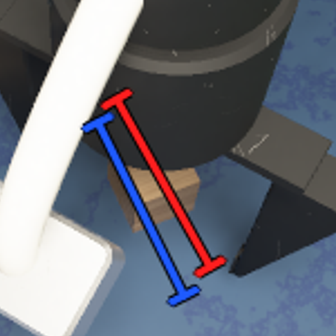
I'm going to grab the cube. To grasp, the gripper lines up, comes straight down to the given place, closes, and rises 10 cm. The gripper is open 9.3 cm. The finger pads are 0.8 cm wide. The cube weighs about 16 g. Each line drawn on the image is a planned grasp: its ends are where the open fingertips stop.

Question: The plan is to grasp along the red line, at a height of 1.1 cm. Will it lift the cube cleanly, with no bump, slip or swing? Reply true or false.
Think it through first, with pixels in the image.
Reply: Open fingertips: (116, 99) and (210, 266)
Way in: clear.
The fingers overlap it by 1.9 cm from their tips.
Width at the pads: 2.9 cm
Once gripped, the pads press on it head-on.
Weight: about 16 g
Center of mass: (152, 179), 0.5 cm horizontally from the middle of where it's gripped
The pads can hold that.
Answer: true
